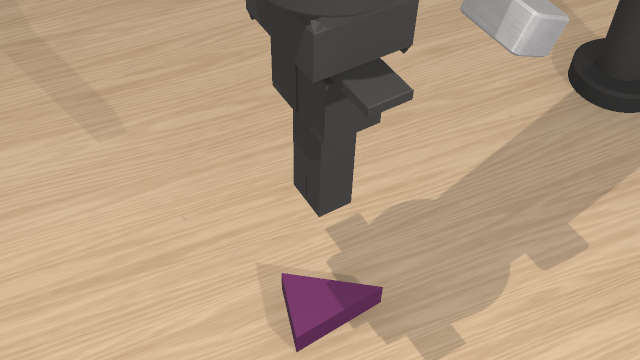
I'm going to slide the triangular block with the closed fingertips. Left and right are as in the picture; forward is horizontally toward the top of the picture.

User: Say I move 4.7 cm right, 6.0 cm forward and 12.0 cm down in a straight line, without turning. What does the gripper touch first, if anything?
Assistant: Nothing
